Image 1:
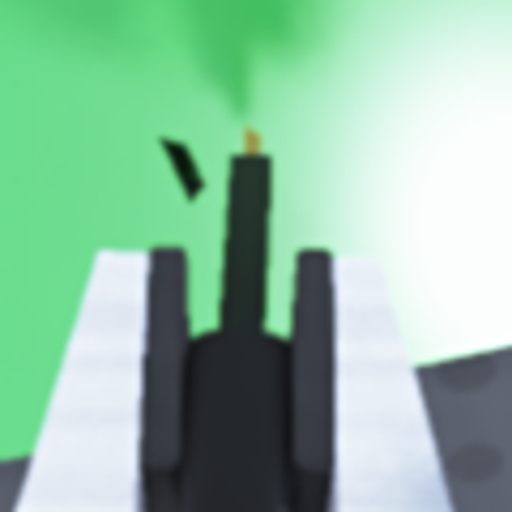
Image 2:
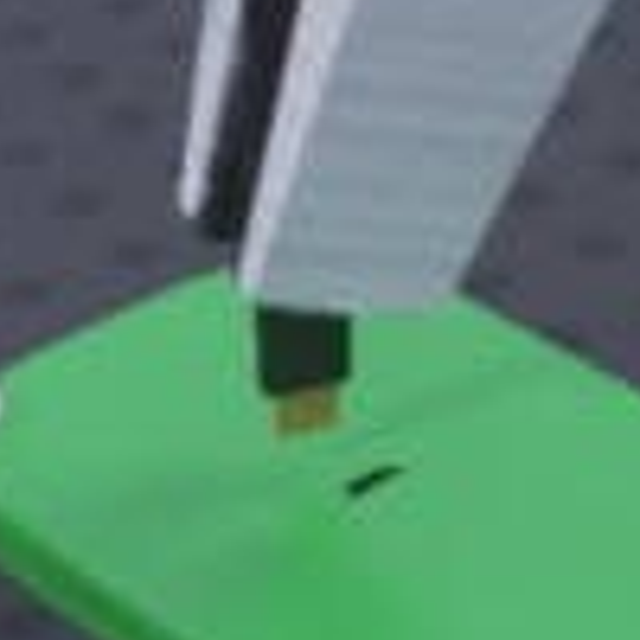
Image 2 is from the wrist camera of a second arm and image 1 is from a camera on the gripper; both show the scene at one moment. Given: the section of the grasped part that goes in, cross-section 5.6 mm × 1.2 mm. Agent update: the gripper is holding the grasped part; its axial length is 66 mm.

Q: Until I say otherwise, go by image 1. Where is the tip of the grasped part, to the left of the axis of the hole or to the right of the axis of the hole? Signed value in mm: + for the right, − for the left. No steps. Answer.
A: 4.8
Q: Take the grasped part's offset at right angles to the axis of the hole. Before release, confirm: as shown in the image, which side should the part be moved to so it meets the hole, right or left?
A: Left
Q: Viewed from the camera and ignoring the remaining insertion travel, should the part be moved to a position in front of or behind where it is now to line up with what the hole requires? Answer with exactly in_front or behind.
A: behind
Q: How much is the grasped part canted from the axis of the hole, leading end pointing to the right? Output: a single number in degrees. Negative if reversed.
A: 1
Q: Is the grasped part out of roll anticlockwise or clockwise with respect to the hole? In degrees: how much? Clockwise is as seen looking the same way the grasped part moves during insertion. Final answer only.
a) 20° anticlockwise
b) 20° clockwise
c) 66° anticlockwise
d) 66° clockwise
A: b
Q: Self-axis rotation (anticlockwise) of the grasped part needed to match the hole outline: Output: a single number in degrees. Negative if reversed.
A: 20
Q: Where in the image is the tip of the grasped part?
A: [252, 153]
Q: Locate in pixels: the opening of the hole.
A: [185, 168]
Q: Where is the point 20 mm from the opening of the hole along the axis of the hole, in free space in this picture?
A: [174, 359]
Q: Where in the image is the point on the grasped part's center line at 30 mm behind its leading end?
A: [235, 475]
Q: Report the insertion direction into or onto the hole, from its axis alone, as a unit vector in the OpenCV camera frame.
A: [-0.03, -0.70, 0.71]
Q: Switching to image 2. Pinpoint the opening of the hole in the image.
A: [372, 480]
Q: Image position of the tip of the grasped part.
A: [305, 429]
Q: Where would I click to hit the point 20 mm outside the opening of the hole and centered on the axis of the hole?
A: [366, 269]
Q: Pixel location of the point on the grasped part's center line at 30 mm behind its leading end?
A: [298, 105]
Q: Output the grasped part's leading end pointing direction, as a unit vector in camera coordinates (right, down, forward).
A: [0.07, 0.73, 0.68]
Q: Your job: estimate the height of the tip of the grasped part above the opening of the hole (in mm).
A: 3.2 mm
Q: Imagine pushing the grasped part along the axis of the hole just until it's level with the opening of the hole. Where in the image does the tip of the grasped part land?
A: [306, 461]
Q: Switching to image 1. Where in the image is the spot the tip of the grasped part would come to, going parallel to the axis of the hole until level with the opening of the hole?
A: [253, 125]
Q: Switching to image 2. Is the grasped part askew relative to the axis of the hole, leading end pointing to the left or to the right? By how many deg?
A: left, 1°
